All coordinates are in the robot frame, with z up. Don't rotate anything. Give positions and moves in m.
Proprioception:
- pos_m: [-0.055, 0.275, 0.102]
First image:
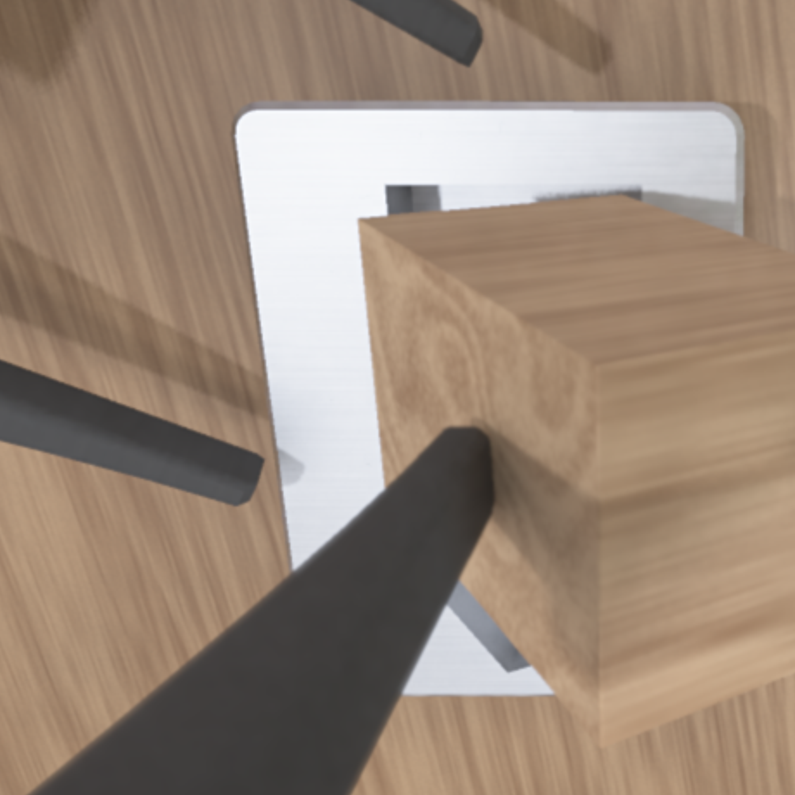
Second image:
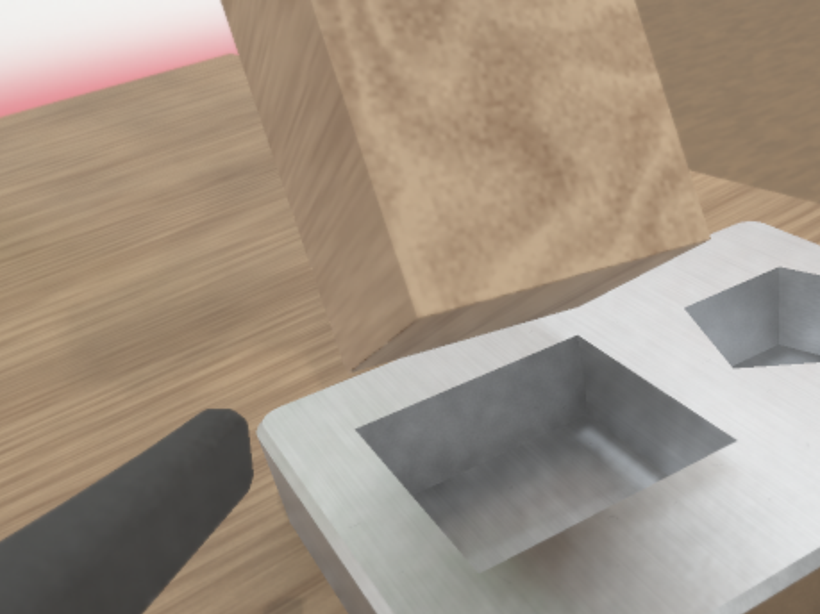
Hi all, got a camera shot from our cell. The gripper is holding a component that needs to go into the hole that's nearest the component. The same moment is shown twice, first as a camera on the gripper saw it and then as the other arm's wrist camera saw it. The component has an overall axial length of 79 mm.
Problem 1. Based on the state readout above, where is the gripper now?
[-0.055, 0.275, 0.102]
